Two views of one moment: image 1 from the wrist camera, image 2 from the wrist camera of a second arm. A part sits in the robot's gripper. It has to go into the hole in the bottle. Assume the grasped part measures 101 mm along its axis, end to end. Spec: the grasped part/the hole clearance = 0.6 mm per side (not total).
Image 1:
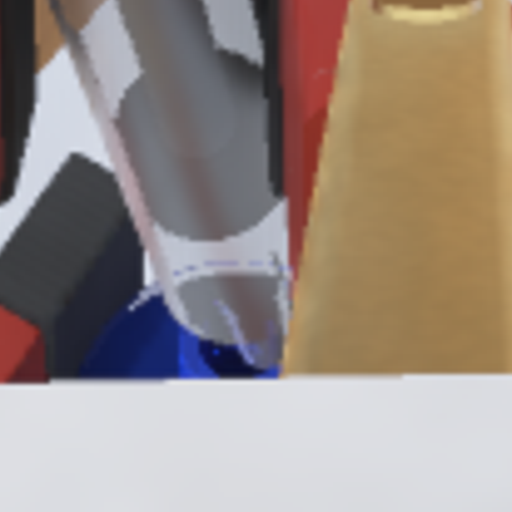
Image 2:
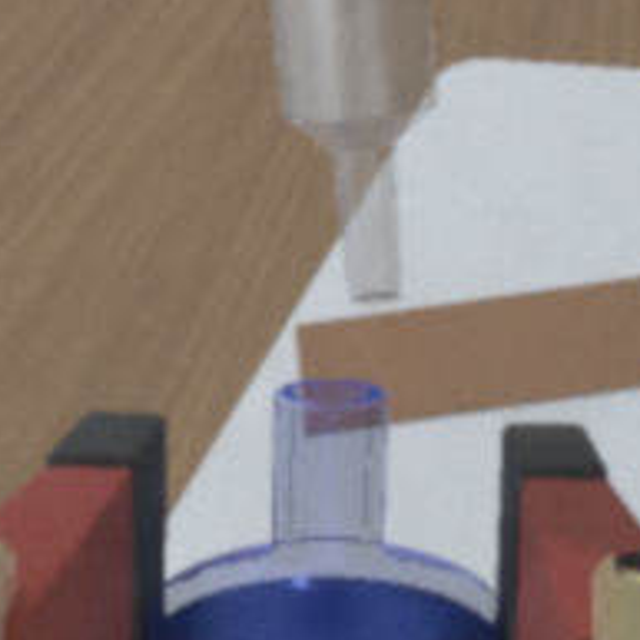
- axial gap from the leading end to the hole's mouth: 8 mm
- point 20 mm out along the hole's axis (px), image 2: (335, 157)
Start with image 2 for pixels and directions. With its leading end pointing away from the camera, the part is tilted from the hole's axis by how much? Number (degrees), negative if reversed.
4
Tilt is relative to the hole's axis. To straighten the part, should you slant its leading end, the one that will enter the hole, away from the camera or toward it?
toward
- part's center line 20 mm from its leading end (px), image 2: (355, 59)
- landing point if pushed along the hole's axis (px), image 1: (266, 380)
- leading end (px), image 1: (266, 341)
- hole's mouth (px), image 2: (331, 391)
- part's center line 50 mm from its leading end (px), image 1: (173, 42)
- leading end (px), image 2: (376, 299)
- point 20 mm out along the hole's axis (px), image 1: (237, 240)
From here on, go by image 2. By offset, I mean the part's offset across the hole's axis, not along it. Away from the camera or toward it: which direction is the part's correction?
Away from the camera.
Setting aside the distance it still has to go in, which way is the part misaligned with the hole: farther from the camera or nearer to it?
Nearer
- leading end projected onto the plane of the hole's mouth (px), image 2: (373, 397)
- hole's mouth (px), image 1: (238, 341)
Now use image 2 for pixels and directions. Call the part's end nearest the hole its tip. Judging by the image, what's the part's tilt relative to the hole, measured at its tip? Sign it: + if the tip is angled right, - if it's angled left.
6°
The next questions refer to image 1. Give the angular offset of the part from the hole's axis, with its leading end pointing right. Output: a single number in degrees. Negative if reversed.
7
